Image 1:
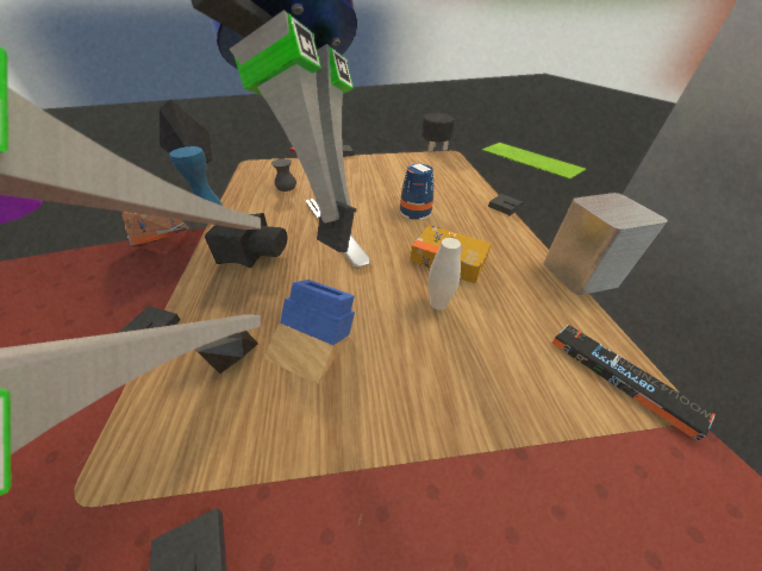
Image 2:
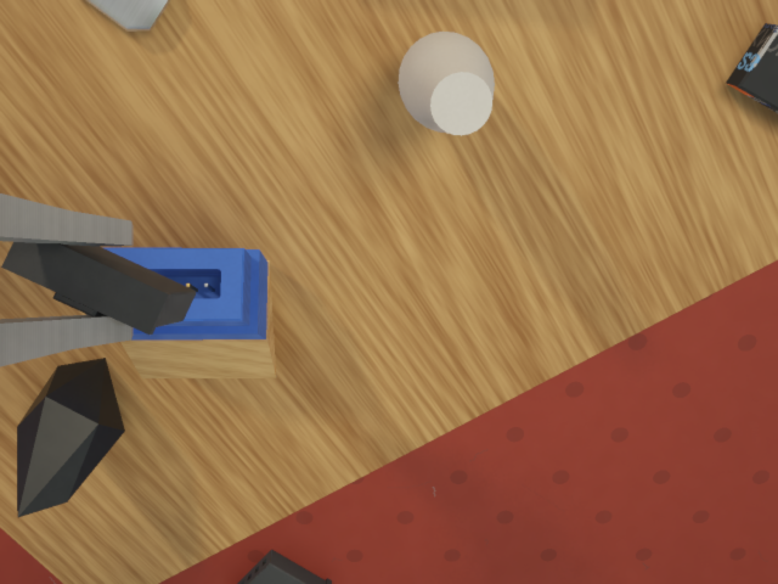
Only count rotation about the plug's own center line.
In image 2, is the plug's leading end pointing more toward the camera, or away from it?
away

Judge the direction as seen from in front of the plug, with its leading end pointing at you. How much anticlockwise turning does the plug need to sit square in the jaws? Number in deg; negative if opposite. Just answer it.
-25
